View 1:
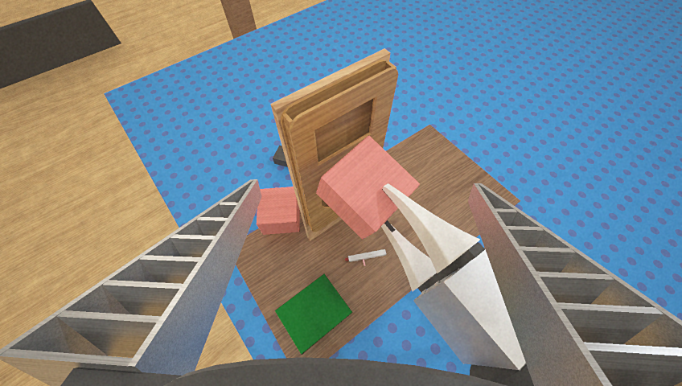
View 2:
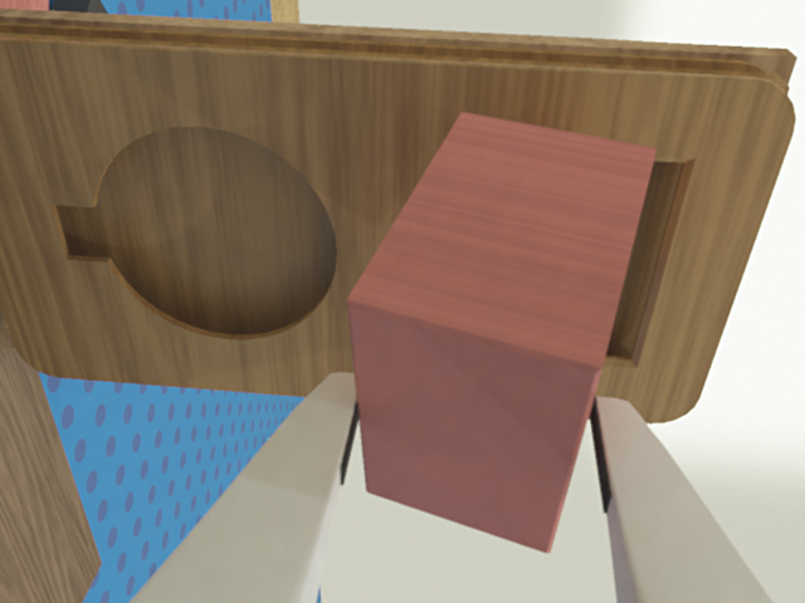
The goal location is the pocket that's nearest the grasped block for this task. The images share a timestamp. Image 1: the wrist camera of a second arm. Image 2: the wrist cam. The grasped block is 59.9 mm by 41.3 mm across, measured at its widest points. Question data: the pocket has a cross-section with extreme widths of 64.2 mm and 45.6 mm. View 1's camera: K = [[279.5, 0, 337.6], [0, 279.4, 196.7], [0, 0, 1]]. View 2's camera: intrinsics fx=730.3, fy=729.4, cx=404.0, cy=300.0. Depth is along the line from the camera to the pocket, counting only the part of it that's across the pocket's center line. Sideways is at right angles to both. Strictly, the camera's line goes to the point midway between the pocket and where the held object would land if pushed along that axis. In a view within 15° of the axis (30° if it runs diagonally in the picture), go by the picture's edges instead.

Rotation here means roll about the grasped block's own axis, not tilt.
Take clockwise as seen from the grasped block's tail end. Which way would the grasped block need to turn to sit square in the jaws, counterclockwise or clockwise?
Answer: clockwise
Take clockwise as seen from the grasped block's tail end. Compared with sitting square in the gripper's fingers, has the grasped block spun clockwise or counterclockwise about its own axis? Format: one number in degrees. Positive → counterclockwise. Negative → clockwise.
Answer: 2
